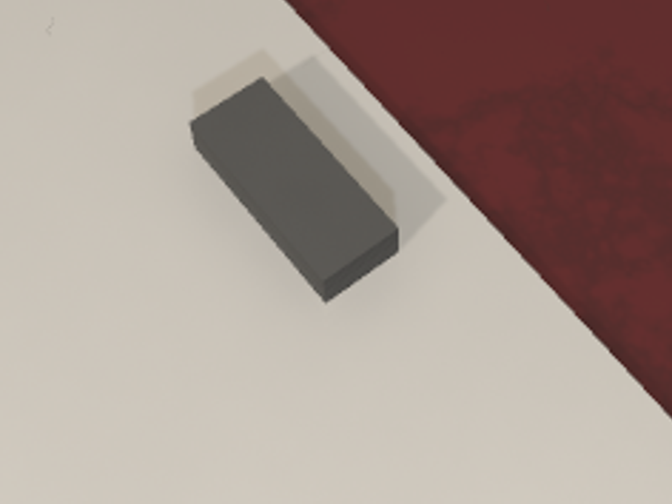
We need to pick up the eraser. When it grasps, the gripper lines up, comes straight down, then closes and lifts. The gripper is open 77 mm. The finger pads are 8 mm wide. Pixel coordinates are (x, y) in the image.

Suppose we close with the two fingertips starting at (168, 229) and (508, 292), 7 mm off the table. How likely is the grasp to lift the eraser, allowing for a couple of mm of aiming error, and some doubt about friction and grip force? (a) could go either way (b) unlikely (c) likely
b
